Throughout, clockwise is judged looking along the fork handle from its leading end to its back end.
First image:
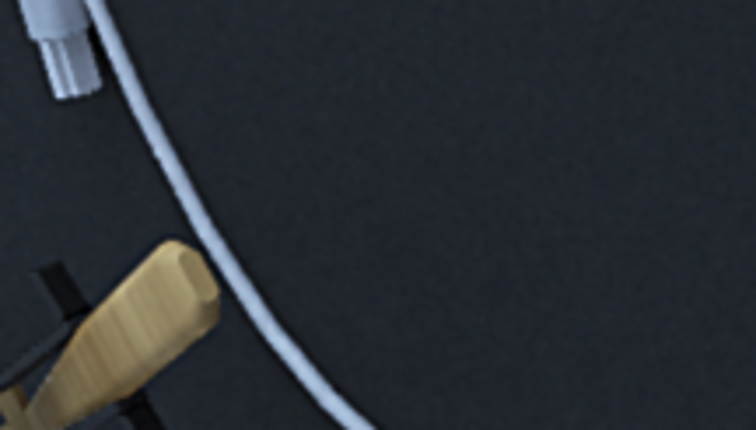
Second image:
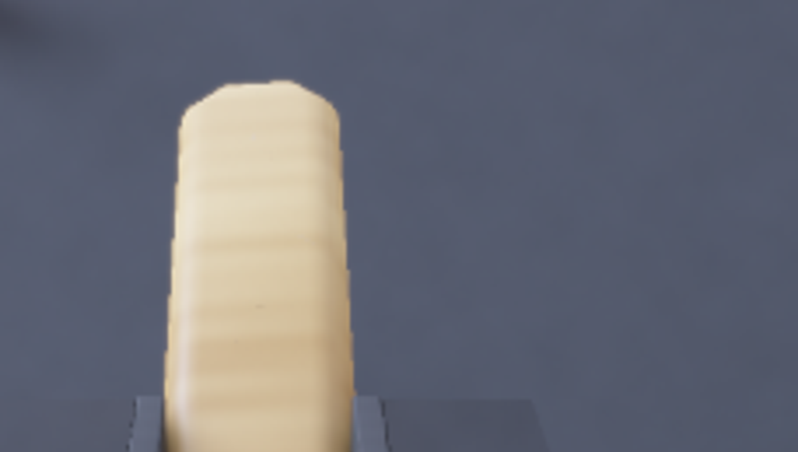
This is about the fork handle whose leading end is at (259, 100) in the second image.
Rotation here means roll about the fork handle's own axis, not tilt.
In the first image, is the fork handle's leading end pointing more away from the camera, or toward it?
toward

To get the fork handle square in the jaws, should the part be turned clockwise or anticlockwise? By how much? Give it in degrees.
4 degrees anticlockwise

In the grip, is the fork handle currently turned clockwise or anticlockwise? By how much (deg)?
4 degrees clockwise
